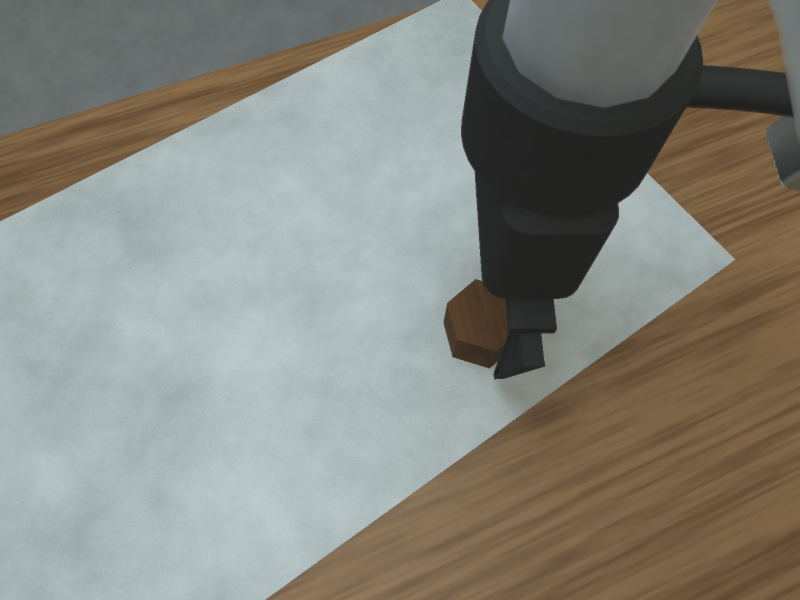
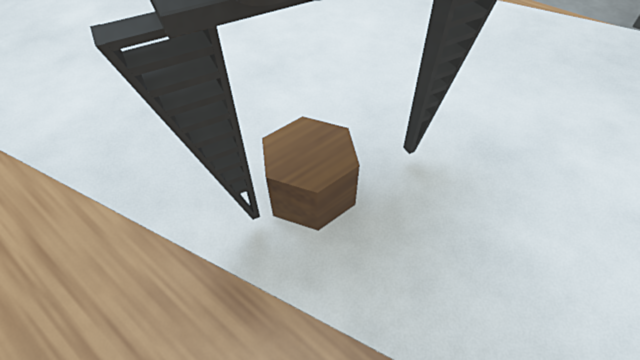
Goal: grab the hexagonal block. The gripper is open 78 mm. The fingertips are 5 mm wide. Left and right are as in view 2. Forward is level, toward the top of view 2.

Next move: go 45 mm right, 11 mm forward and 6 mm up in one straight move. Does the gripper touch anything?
Yes
